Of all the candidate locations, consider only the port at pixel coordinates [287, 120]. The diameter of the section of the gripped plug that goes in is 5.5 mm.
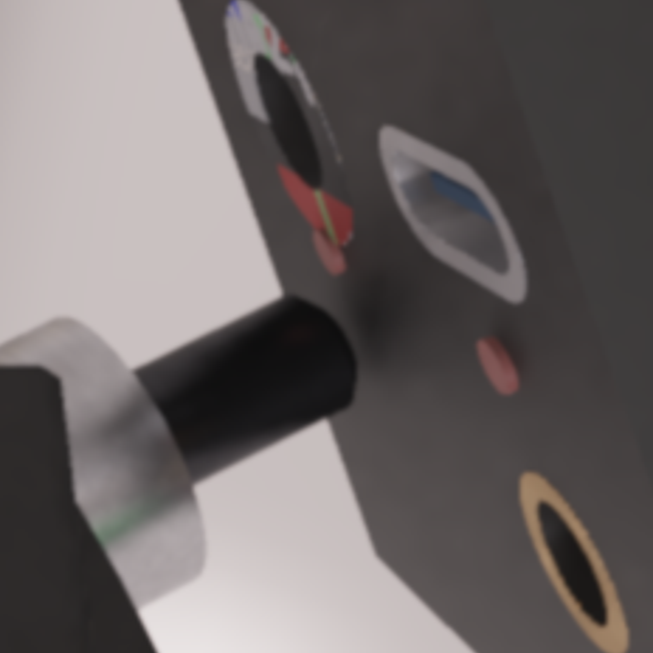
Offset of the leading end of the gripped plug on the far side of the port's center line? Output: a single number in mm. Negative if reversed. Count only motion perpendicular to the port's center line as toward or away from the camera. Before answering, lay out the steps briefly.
Leading end at (329, 343), port at (287, 120)
Gap along the axis ≈ 0.6 mm
Pushed straight in, it lands at (341, 339)
Its miss has a component of 40.8 px farther from the camera
Scale that way ≈ 5.57 px/mm
Offset = 40.8 / 5.57 = 7.3 mm
Final answer: 7.3

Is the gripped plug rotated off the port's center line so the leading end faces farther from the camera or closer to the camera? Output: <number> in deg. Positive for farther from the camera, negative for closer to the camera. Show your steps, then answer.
If it were straight, the gripped plug would be seen about 77° from end-on
It's seen about 65° from end-on
Its tail end leans 77 - 65 = 12° closer to the camera, so its leading end points farther from the camera
Final answer: 12

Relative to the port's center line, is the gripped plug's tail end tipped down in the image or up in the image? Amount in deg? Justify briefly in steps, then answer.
Leading end at (329, 343)
10 mm back along its center line: (140, 438)
If it were straight, that would be at (120, 424)
The difference has a component of 17.3 px down in the image
At about 23.91 px/mm, that's 17.3 / 23.91 = 0.7 mm
Its tail end leans asin(0.7 / 10) = 4° that way, so its leading end points up in the image
Final answer: down, 4°

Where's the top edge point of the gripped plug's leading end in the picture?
(308, 303)

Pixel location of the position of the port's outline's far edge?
(272, 130)

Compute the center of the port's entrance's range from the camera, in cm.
10.5 cm
